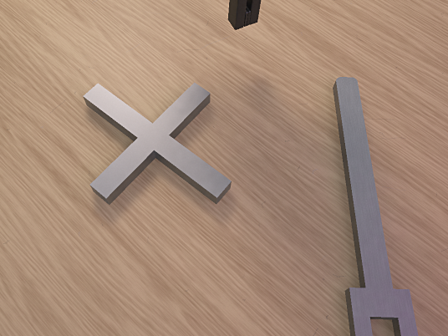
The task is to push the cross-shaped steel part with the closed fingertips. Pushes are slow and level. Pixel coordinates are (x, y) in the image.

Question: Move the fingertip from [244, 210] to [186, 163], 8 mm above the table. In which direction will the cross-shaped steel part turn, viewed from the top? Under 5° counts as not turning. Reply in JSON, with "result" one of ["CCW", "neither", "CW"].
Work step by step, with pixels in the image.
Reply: In the image, it goes mostly left.
The center of mass is at [154, 140].
The push's line passes through the center of mass.
Pushing left, through the center of mass, slides it with almost no turn.
Answer: {"result": "neither"}
